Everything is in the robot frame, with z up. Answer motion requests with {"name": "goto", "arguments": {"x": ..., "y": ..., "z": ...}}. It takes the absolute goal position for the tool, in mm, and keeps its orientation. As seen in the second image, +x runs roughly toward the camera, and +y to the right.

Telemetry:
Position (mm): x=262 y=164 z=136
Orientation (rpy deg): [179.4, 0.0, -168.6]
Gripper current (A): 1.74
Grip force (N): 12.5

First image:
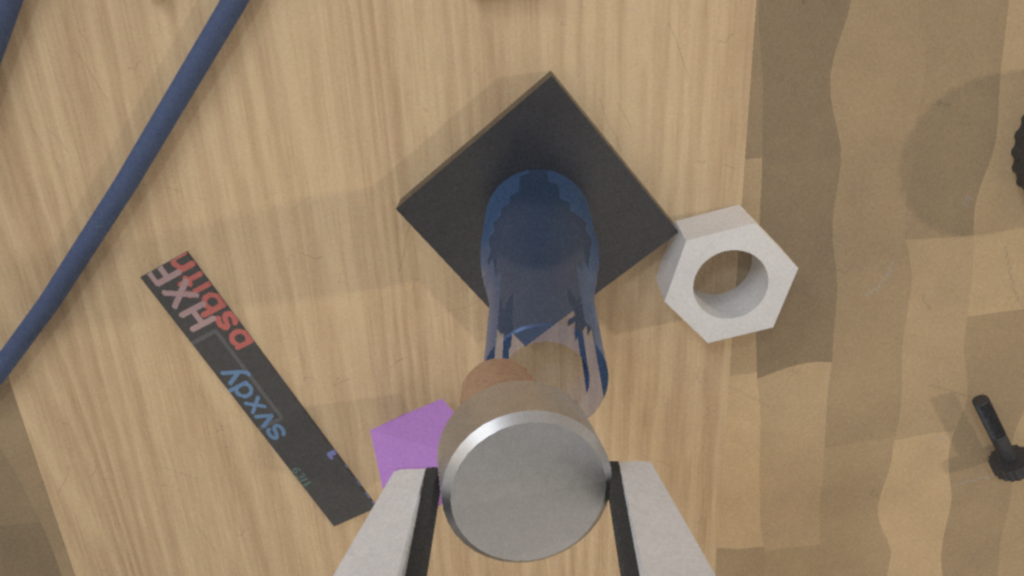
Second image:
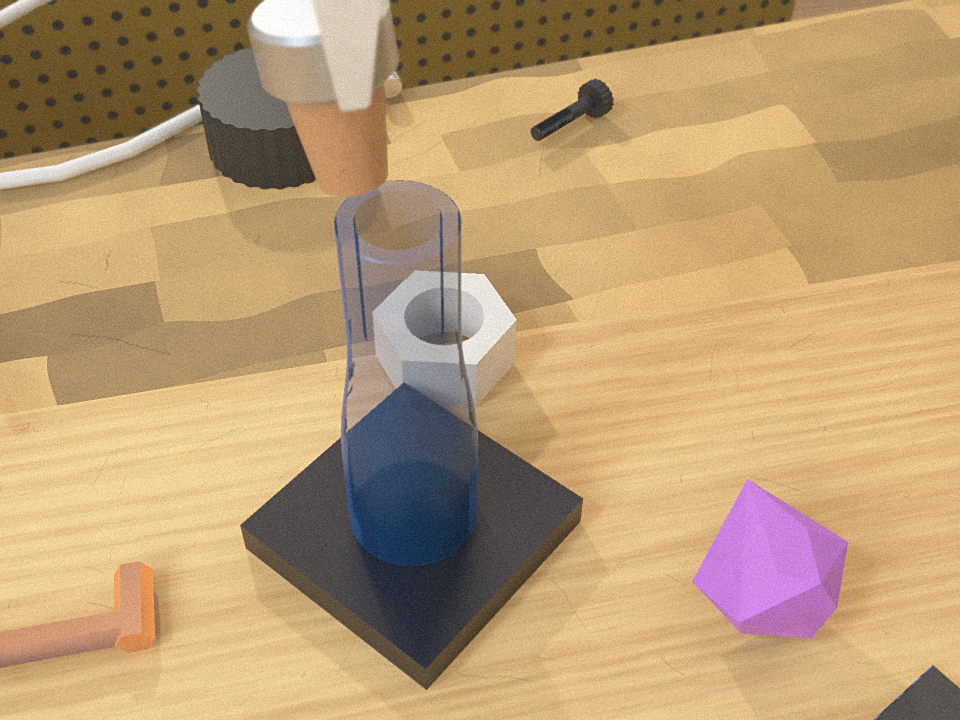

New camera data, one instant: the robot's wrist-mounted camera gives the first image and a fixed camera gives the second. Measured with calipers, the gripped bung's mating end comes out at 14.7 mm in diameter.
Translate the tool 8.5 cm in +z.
{"name": "goto", "arguments": {"x": 262, "y": 164, "z": 221}}

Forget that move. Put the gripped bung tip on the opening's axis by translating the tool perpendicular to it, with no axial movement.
{"name": "goto", "arguments": {"x": 253, "y": 170, "z": 136}}
